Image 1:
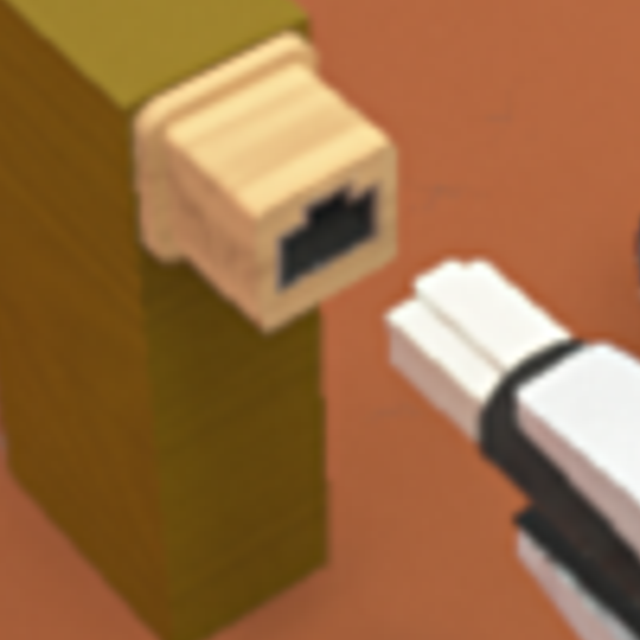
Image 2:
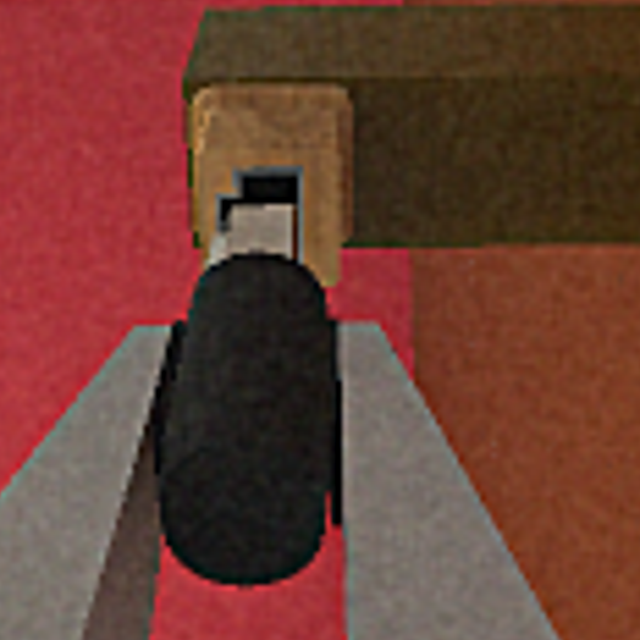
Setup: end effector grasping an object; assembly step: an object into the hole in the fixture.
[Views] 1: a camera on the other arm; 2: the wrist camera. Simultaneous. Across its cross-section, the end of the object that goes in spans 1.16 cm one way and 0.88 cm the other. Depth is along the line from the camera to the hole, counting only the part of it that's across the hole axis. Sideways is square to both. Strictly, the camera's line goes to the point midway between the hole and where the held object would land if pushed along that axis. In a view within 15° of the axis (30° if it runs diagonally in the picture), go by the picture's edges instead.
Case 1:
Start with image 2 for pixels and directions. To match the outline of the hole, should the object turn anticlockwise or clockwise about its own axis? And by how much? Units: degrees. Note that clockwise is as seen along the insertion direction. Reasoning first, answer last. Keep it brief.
Across its tip, its midline runs from [224, 256] to [305, 254]
Matched to the hole, that would run from [224, 255] to [305, 254]
So it's rolled about 1° anticlockwise
=> 1° clockwise
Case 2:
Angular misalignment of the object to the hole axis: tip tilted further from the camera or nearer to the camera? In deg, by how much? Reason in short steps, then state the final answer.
If it were straight, the object would be seen about 24° from end-on
It's seen about 24° from end-on
Its tail end leans 24 - 24 = 0°
=> 0°
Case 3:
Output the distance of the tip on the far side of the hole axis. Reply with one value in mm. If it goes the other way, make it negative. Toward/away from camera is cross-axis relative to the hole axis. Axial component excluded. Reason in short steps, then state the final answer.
Image 2: tip at [265, 255], hole at [269, 220]
Image 1: tip at [433, 309], hole at [328, 237]
Let g be the gap along the axis, d the offset away from image 2's camera, and s the offset to the right in image 2
s ≈ -0.2 mm
In image 2 it looks 3.7 mm out along the axis: 0.38 g + 0.92 d = 3.7
In image 1 it looks 12.6 mm out along the axis: 0.81 g - 0.35 d + 0.47 s = 12.6
Solving: g = 14.8 mm, d = -2.1 mm
=> -2.1
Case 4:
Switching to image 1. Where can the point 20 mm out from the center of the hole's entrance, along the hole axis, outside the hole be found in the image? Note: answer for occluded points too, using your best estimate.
[451, 348]
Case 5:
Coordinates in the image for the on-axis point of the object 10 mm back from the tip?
[497, 366]
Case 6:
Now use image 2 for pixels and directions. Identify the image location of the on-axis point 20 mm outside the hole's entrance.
[263, 293]
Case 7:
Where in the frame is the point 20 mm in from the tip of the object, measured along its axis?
[257, 341]
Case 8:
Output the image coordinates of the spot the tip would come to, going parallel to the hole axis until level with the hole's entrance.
[269, 204]
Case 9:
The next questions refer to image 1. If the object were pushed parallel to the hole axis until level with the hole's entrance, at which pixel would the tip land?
[344, 228]
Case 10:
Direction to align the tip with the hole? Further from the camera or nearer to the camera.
Nearer
